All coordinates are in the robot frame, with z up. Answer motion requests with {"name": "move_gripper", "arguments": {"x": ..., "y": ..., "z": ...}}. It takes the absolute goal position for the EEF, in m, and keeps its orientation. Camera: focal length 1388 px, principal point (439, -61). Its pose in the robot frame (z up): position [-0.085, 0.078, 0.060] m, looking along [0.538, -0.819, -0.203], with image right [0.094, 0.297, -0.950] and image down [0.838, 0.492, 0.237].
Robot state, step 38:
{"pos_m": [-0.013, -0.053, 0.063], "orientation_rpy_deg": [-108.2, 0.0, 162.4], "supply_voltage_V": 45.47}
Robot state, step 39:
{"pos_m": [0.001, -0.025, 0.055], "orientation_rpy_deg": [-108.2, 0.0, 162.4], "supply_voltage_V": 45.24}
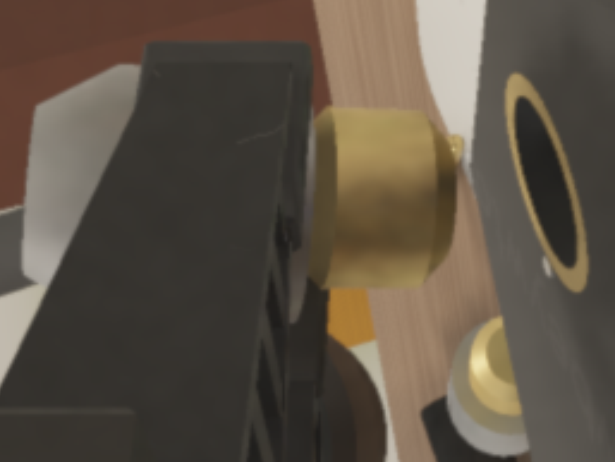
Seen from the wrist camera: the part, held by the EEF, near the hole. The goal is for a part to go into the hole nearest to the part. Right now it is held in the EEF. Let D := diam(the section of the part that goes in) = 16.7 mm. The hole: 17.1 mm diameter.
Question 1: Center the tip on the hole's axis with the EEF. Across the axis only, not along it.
{"name": "move_gripper", "arguments": {"x": 0.001, "y": -0.023, "z": 0.055}}
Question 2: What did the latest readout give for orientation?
[-108.2, 0.0, 162.4]
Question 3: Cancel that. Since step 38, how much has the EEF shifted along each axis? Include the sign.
[0.014, 0.028, -0.008]
